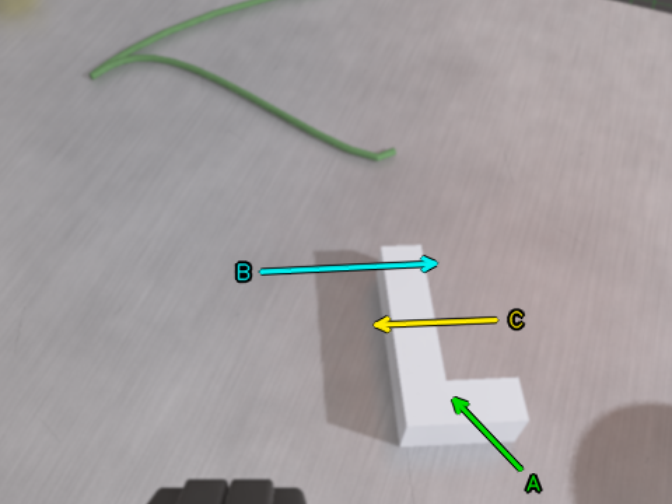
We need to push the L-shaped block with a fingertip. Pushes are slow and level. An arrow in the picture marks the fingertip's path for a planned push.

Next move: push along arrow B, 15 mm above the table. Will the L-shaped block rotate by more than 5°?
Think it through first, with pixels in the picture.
The push goes from (261, 271) to (434, 263).
In the picture, it goes mostly right.
The center of mass is at (428, 357). Projected to the push's height, it's at (430, 351).
The push's line passes above the center of mass.
Pushing right, above the center of mass, turns it clockwise.
Answer: Yes.
